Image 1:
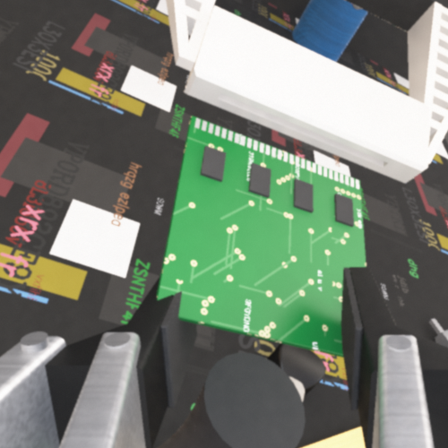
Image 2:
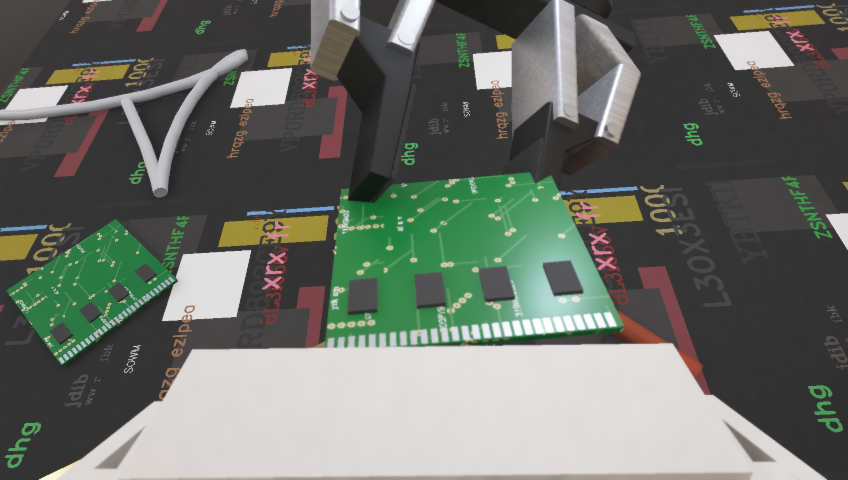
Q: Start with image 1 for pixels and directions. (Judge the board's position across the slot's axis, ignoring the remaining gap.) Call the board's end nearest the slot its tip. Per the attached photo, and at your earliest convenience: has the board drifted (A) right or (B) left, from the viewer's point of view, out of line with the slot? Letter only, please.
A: B
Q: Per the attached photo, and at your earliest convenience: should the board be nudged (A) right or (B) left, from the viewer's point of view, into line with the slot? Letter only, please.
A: A
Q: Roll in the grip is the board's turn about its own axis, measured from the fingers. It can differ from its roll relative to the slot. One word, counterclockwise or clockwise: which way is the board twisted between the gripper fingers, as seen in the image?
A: clockwise
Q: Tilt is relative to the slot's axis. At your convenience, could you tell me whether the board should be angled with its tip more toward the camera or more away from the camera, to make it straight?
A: Toward
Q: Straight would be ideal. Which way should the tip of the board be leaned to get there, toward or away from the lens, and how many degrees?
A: Toward the lens, 8°
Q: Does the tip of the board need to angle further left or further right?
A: Further right
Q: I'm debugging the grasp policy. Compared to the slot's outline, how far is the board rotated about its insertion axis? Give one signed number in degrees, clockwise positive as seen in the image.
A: 3°
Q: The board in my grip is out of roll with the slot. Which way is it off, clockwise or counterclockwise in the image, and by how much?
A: Clockwise, by 3°.
